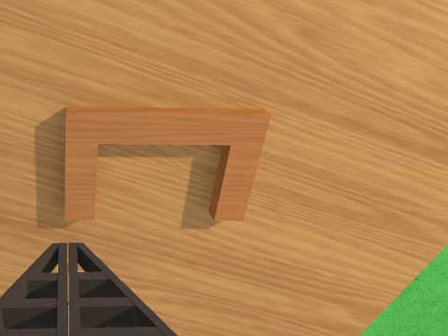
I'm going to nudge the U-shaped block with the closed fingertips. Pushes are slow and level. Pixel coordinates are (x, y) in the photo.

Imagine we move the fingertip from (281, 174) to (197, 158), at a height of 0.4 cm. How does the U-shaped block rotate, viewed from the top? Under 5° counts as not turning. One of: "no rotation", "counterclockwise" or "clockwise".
no rotation

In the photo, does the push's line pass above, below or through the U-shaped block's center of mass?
Through it

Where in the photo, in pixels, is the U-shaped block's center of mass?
(161, 153)

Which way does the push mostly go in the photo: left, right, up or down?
left
